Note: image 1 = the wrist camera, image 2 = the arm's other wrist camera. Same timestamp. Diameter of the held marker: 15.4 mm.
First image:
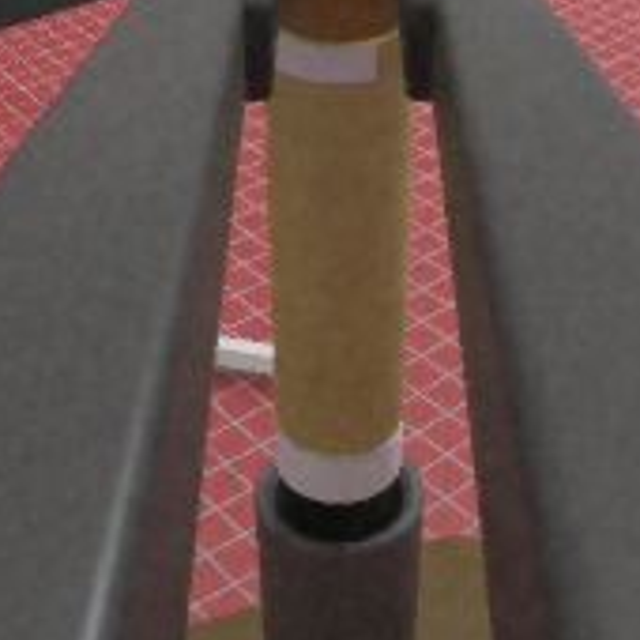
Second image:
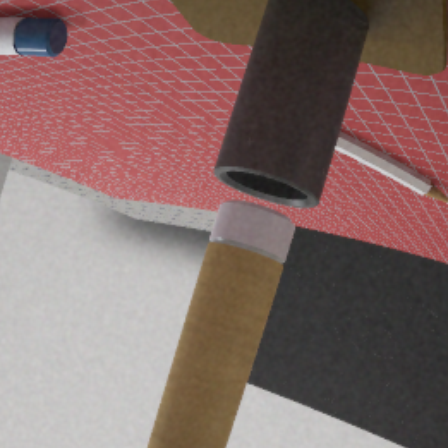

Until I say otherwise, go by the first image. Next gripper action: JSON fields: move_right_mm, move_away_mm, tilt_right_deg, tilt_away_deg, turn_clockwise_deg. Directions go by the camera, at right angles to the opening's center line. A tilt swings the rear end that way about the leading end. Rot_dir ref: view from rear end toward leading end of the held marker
{"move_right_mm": 0.1, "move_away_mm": 0.1, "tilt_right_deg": 0, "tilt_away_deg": 0, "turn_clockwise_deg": 0}
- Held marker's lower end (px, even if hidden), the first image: (338, 464)
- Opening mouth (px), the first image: (339, 490)
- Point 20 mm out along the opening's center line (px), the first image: (339, 377)
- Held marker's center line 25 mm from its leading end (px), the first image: (338, 314)
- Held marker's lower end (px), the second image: (259, 211)
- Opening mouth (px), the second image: (265, 189)
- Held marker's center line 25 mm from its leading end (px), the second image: (222, 329)
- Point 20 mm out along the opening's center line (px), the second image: (237, 282)
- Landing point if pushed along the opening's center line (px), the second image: (265, 189)
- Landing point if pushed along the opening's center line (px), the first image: (338, 490)
